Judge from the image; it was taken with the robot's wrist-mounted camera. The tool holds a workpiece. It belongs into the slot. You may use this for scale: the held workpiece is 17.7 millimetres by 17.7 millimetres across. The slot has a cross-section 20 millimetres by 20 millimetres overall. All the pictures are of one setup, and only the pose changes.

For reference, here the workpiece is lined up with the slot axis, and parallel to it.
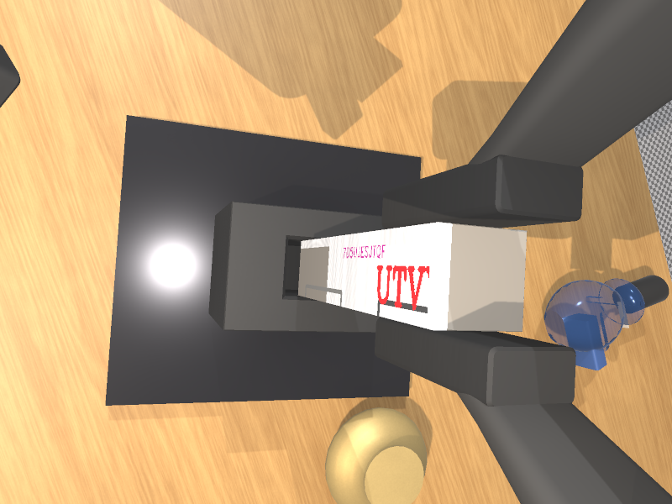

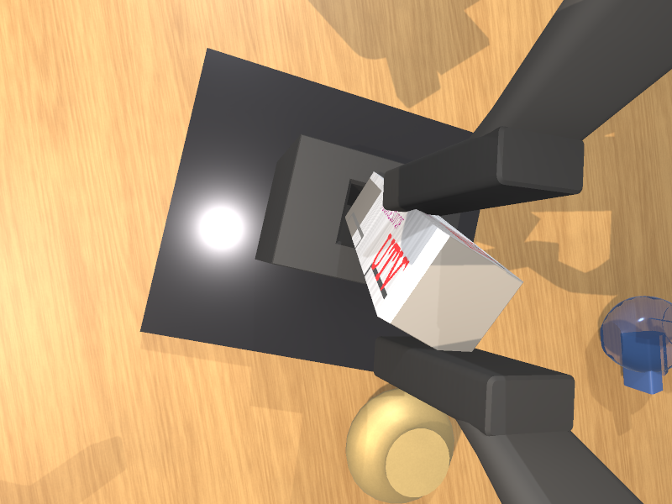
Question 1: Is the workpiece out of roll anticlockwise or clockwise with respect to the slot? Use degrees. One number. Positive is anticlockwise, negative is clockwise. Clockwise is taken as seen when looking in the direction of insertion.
-17
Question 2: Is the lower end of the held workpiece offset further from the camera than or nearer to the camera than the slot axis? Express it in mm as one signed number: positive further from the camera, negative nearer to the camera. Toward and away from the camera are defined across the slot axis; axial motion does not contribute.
2.2
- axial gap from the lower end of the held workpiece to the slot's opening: 3.3 mm

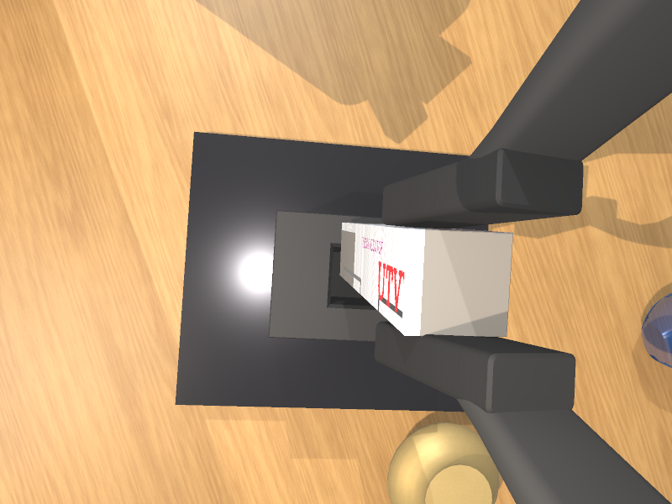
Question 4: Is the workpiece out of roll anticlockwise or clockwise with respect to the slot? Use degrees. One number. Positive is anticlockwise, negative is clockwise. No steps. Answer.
2
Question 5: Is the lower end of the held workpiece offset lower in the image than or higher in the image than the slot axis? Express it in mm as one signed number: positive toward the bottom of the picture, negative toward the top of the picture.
-9.3
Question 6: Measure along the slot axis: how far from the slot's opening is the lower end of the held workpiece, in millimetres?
Can't tell exactly from nearly end-on: probably 0 to 9 mm. A side view would settle it.

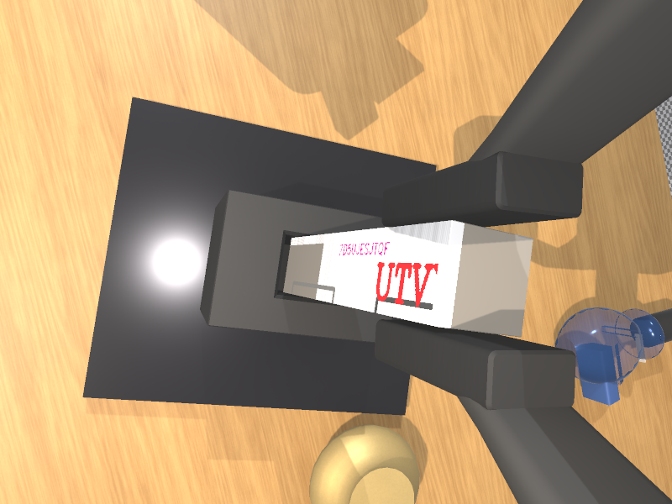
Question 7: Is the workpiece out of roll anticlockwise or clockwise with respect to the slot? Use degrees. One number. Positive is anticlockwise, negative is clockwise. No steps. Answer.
-1
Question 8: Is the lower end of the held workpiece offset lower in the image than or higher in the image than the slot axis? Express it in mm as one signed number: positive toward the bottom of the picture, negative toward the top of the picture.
0.1
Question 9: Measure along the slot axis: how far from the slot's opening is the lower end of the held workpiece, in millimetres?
Can't tell exactly from nearly end-on: probably 0 to 5 mm. A side view would settle it.
